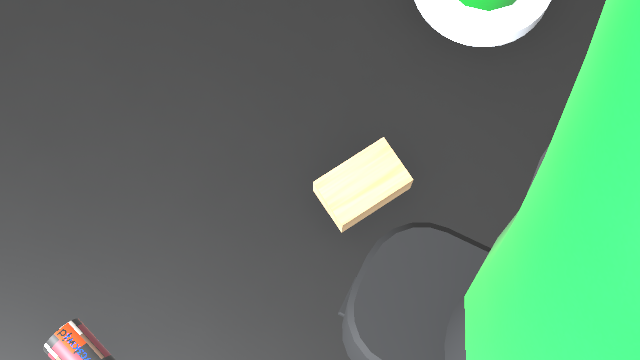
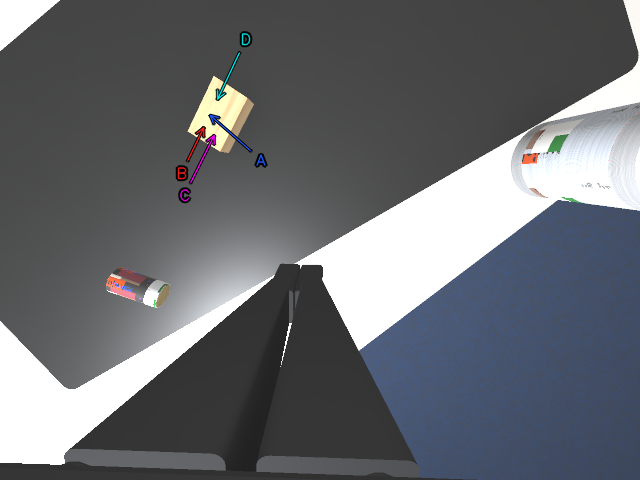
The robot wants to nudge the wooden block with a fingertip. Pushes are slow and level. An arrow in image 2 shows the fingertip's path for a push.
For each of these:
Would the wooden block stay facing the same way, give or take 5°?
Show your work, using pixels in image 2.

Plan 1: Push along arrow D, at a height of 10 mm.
Center of mass: (221, 117)
Path: (239, 52) to (217, 98)
Looking along the push, its line passes 10 mm right of the center of mass.
Pushing on the right turns it counterclockwise.
Answer: No.
